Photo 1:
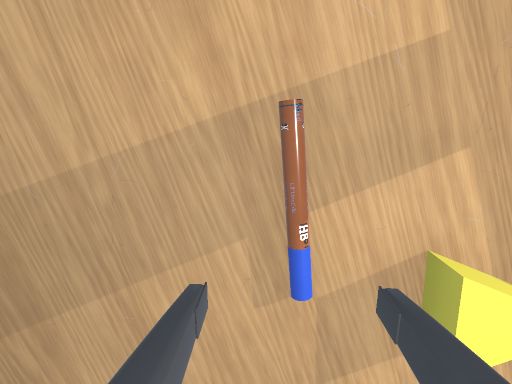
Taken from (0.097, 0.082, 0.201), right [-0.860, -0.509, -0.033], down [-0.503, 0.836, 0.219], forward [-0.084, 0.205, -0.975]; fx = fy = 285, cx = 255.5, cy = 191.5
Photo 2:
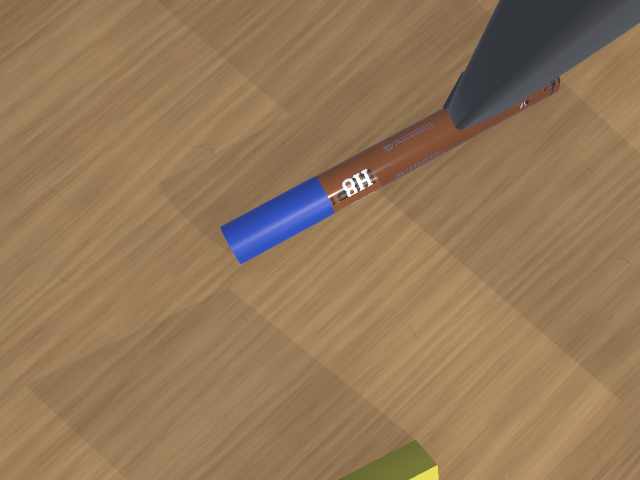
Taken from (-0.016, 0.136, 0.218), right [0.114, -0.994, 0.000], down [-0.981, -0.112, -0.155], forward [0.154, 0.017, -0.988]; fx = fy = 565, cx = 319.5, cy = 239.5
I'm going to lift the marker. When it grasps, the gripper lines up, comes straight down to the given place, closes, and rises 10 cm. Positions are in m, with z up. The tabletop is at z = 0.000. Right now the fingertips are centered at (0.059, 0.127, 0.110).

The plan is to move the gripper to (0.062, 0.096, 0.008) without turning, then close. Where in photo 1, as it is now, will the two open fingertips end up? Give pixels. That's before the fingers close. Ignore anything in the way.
(255, 173) and (343, 174)

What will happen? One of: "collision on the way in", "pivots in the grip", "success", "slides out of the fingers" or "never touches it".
success
